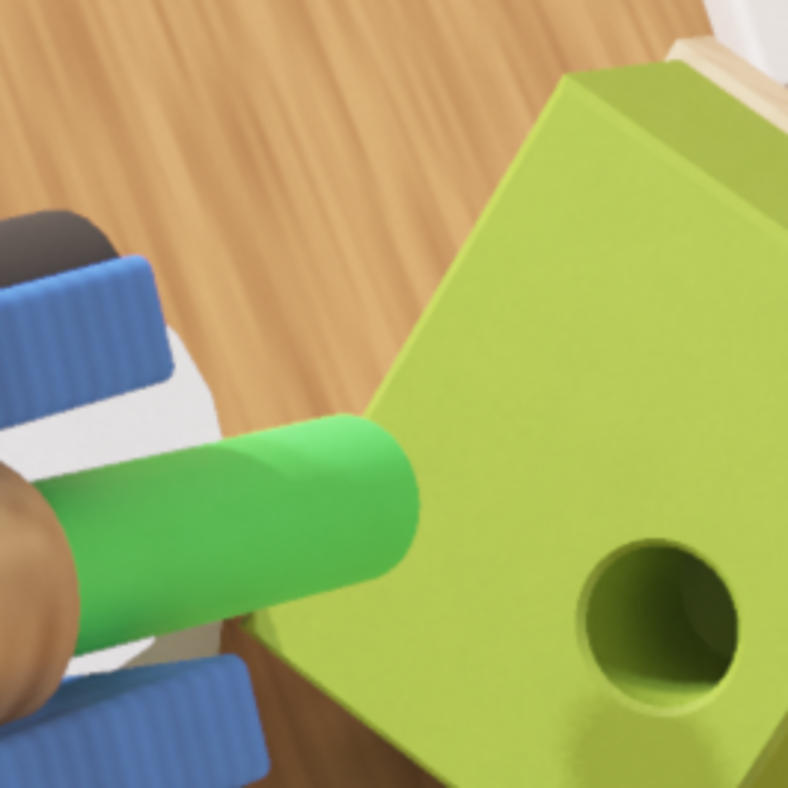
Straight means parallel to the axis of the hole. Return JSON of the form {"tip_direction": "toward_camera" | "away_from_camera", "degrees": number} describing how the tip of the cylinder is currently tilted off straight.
{"tip_direction": "toward_camera", "degrees": 10}

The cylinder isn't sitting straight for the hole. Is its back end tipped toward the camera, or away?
Away

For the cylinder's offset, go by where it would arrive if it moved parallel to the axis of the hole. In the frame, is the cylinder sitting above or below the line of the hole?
Above

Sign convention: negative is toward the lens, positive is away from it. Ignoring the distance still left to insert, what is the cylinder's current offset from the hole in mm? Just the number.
7

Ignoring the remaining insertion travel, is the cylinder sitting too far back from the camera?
Yes.
